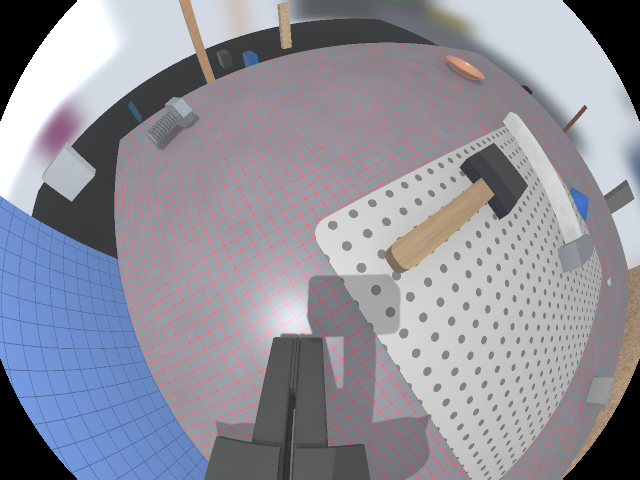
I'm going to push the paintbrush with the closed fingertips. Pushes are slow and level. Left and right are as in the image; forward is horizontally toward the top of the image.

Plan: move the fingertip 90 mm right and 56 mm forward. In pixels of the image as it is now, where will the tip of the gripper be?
(442, 249)

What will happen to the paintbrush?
It slides along with almost no turn.
